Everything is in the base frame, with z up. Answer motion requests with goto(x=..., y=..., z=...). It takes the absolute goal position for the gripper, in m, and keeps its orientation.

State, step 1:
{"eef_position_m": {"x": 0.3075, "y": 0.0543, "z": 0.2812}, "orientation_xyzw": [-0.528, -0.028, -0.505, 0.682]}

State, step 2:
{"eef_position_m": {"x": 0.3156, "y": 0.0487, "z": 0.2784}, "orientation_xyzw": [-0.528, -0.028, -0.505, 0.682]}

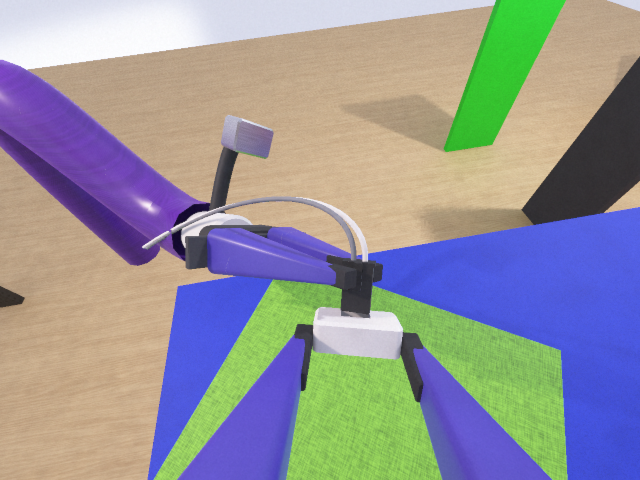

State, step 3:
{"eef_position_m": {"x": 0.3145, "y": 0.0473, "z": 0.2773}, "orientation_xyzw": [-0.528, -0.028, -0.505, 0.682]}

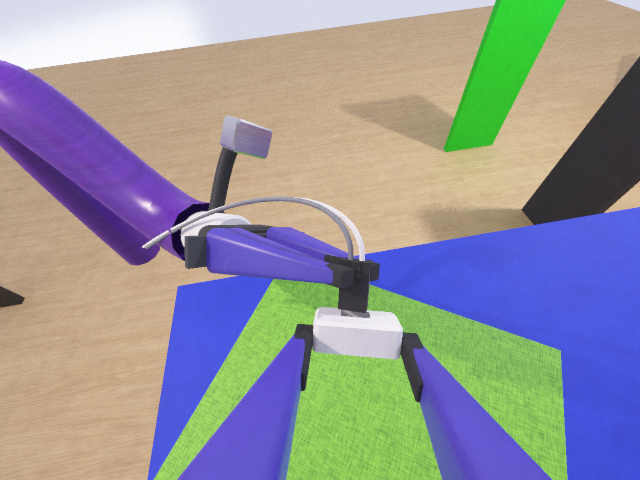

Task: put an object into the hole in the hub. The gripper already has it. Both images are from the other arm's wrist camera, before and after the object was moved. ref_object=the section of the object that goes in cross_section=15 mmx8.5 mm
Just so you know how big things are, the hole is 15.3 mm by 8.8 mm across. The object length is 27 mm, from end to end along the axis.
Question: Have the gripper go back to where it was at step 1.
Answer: goto(x=0.3075, y=0.0543, z=0.2812)
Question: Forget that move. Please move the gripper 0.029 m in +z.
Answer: goto(x=0.3145, y=0.0473, z=0.3063)
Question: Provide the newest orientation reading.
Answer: [-0.528, -0.028, -0.505, 0.682]
